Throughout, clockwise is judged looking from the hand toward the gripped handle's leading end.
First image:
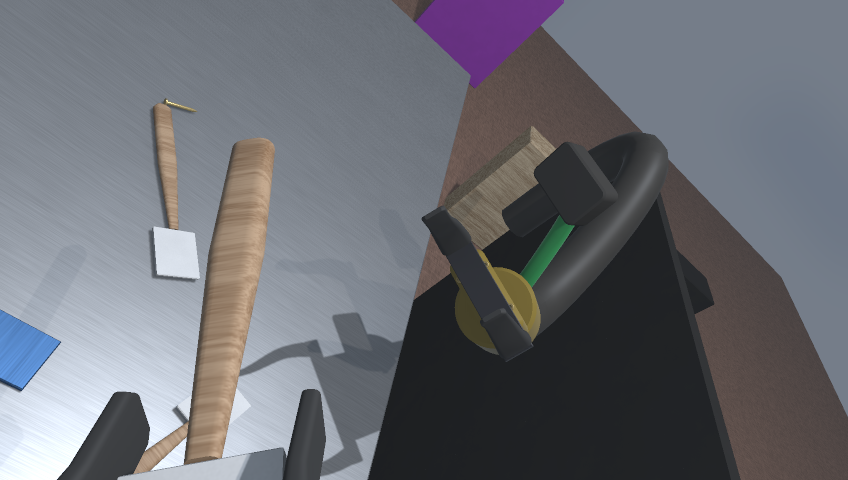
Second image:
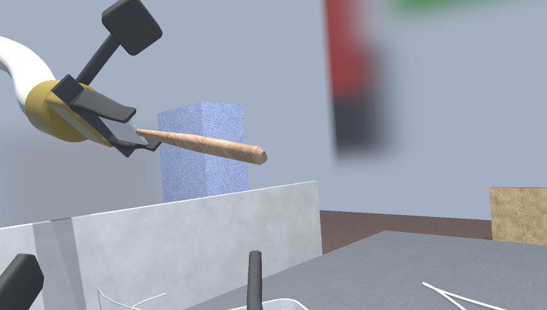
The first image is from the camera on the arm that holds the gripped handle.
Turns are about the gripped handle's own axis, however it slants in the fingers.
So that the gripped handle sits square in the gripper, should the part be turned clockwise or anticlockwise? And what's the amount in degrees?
Clockwise, 4°
